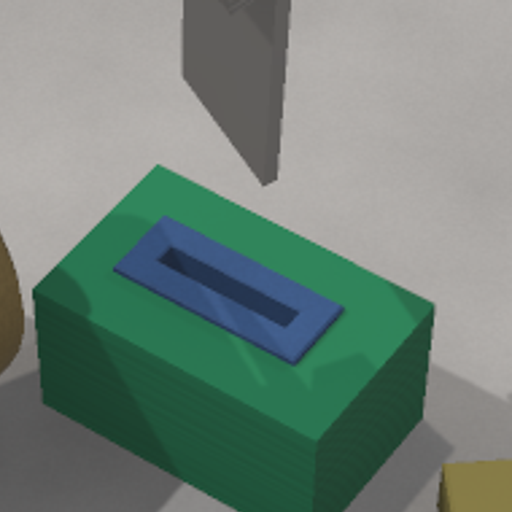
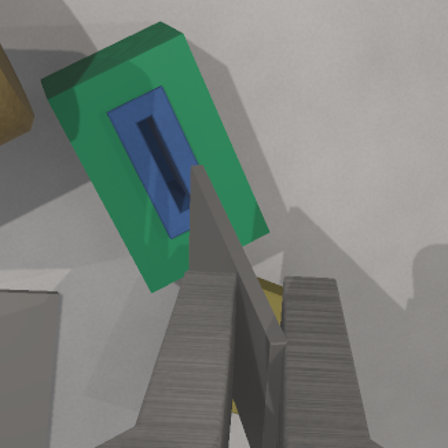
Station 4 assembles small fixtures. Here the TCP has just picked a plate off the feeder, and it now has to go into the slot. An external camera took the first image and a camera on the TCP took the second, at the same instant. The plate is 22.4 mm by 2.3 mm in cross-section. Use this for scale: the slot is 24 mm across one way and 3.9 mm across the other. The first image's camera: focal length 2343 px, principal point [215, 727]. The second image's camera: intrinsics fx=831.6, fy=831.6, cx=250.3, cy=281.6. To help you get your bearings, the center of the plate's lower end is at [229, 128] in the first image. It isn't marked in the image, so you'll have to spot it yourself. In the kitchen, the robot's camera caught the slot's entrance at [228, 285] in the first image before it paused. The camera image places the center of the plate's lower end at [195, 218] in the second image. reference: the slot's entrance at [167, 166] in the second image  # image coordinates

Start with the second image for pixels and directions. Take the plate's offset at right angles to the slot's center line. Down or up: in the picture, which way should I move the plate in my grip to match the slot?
up

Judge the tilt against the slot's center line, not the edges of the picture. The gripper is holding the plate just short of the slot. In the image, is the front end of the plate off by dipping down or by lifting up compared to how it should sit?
up

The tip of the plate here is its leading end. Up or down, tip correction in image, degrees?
Down 7°

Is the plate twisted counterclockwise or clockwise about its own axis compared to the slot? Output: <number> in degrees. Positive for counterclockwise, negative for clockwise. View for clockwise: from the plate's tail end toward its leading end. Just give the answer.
-24

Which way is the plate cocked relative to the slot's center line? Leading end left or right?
right

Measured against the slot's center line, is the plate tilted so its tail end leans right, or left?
left
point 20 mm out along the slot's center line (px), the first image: [228, 189]
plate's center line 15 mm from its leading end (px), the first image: [232, 55]
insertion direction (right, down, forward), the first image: [0.00, 0.54, 0.84]
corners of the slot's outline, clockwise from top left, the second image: [136, 123], [152, 116], [195, 206], [180, 213]
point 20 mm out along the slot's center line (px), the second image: [185, 190]
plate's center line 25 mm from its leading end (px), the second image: [220, 282]
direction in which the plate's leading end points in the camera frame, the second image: [-0.23, -0.50, 0.84]
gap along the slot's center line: 33.7 mm
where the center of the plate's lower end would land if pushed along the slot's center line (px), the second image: [162, 173]
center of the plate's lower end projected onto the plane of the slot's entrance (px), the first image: [227, 294]

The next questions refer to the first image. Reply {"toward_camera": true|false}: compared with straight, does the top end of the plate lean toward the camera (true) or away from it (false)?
{"toward_camera": true}

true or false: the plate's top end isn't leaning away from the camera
true
